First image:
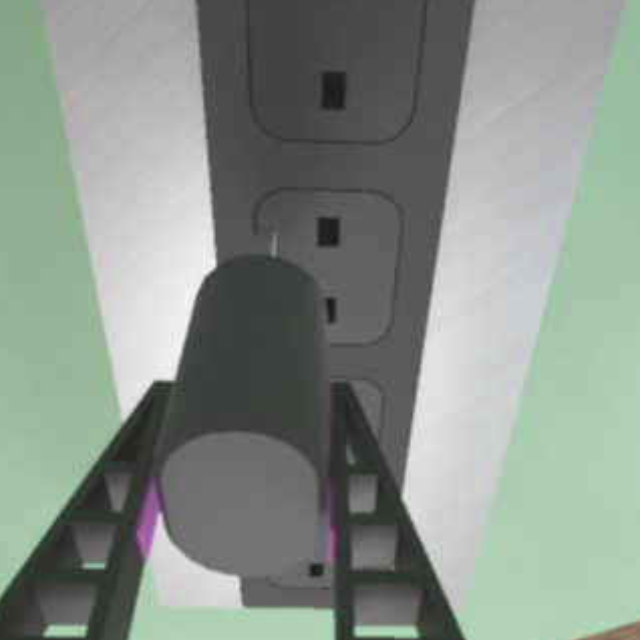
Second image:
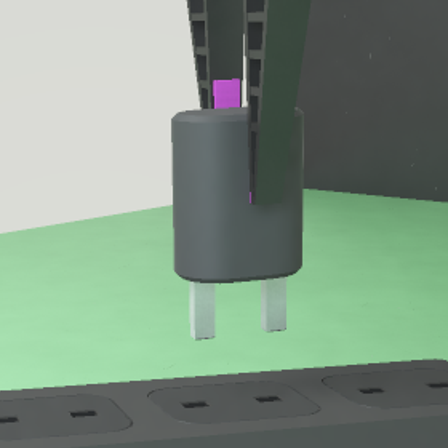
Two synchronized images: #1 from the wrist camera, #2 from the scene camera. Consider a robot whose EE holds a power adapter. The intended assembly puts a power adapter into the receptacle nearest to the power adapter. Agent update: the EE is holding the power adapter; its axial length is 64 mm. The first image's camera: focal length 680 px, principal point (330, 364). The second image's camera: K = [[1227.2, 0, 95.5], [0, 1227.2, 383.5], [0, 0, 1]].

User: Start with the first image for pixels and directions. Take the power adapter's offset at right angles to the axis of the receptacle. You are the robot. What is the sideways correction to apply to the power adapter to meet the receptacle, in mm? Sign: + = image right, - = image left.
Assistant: +13.6 mm
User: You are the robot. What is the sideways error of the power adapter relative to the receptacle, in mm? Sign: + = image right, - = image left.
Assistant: -13.6 mm
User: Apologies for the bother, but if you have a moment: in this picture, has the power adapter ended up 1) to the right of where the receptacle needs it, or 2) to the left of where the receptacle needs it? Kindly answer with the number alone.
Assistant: 2
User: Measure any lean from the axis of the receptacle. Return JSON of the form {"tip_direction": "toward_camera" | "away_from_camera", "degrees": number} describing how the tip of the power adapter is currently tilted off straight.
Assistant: {"tip_direction": "toward_camera", "degrees": 2}
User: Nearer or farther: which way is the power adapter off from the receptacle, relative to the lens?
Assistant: Nearer
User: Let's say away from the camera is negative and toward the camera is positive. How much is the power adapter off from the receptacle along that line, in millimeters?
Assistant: +5.8 mm
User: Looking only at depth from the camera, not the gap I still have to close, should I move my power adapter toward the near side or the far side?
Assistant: Toward the far side.
